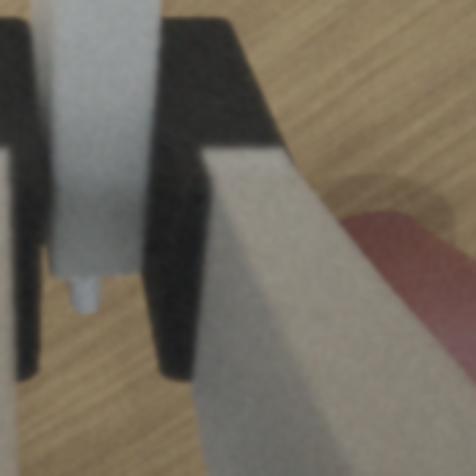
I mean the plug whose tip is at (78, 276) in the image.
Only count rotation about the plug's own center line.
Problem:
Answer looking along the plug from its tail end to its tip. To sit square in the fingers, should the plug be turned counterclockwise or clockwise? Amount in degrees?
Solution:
4° clockwise
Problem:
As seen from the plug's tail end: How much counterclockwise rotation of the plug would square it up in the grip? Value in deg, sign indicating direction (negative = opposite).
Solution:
-4
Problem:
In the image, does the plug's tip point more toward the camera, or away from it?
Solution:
Away
